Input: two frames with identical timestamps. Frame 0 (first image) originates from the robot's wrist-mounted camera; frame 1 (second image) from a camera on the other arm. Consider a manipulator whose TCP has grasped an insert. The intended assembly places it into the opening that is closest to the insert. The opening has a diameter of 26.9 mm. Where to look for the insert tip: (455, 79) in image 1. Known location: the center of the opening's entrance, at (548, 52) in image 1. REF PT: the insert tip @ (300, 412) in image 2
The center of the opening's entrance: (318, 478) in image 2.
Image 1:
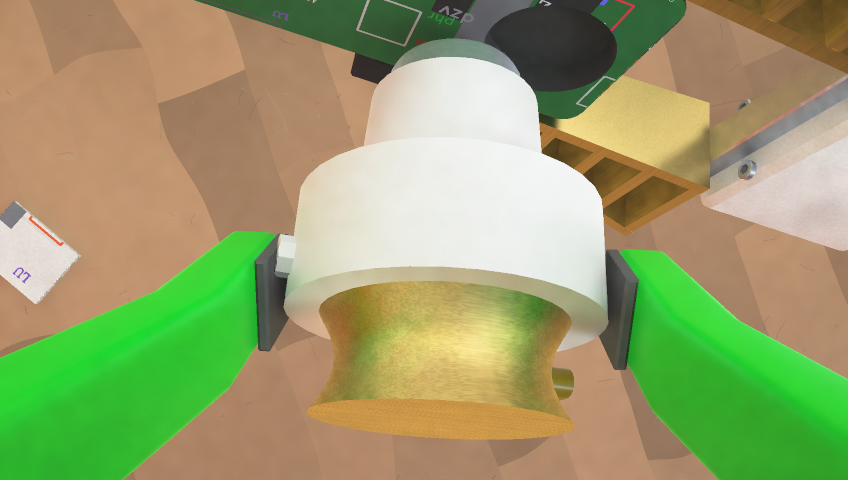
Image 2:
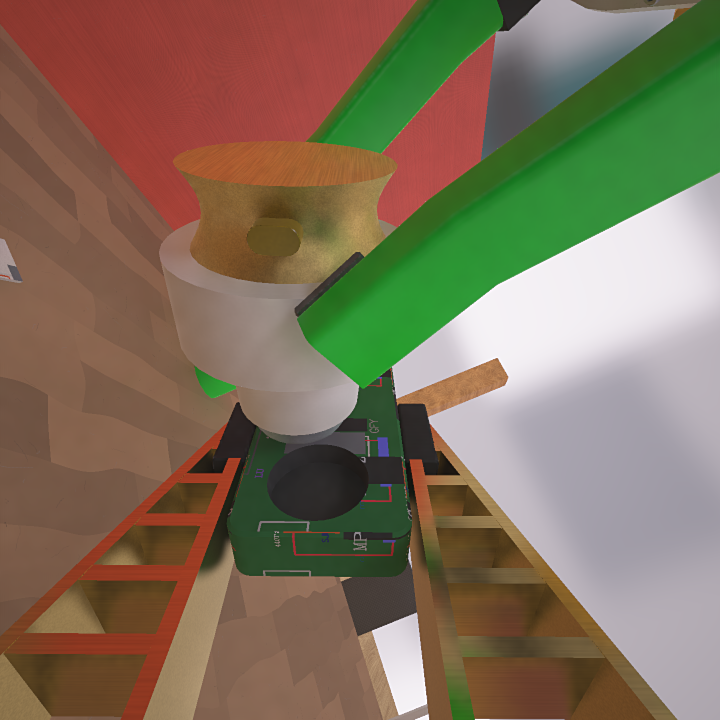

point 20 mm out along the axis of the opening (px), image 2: (315, 419)
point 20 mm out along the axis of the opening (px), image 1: (541, 136)
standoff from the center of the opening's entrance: 0.009 m
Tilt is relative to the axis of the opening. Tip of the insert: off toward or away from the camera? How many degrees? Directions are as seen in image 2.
Away, 5°
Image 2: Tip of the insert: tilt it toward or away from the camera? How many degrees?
Toward, 5°
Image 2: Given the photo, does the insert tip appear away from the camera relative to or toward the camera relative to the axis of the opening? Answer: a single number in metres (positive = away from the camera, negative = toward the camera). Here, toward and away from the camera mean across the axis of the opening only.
0.018
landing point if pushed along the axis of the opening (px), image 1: (461, 43)
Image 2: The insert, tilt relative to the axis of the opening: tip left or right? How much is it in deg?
1 deg left
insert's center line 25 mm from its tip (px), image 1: (450, 190)
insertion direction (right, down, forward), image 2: [-0.01, 0.86, 0.51]
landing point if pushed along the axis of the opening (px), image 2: (302, 436)
